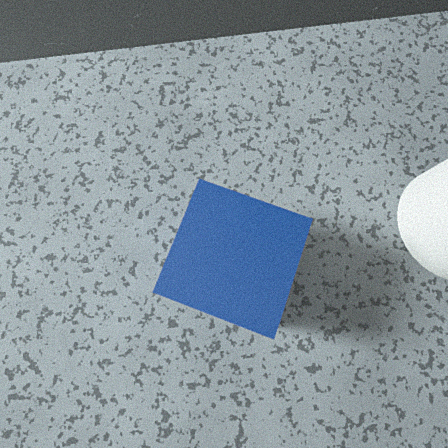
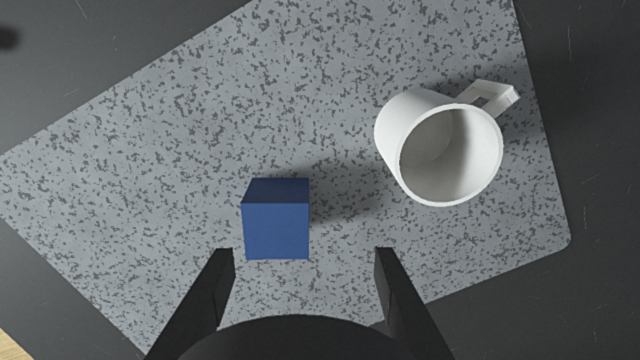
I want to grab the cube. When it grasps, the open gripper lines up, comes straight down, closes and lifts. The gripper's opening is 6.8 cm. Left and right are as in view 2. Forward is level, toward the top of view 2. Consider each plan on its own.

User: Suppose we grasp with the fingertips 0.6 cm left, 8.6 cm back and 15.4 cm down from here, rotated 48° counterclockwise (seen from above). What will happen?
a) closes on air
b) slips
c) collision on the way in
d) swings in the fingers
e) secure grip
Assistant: b

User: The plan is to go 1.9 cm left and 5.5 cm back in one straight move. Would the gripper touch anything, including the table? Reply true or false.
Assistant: false

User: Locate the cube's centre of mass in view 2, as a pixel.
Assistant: (279, 216)
